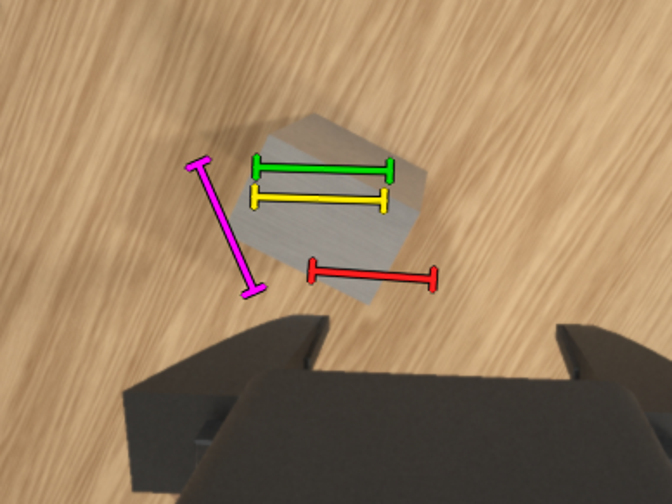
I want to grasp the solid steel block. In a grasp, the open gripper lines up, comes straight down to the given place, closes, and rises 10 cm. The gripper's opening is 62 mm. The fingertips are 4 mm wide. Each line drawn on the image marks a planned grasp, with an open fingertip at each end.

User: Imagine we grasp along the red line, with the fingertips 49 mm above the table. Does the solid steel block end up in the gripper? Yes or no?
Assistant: No
